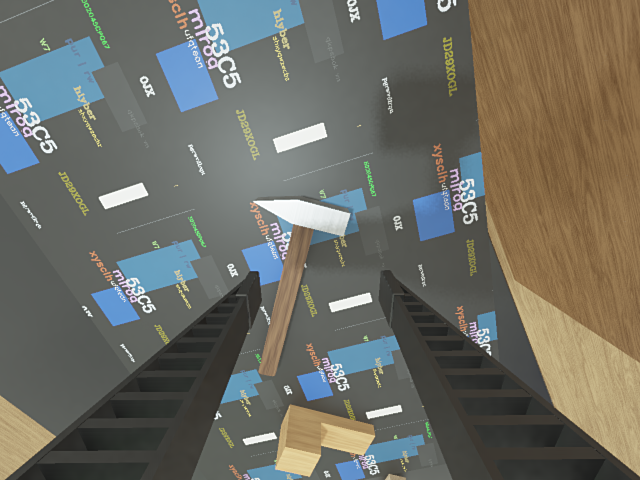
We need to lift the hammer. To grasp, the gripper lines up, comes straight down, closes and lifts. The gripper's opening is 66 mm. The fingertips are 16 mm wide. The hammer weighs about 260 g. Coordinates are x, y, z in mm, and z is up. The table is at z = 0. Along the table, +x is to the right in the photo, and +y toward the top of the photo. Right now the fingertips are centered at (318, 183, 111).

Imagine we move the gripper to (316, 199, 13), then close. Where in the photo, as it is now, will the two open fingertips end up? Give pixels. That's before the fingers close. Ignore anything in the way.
(280, 216) and (353, 215)

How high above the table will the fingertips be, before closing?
13 mm

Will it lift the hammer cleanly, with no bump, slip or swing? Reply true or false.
false
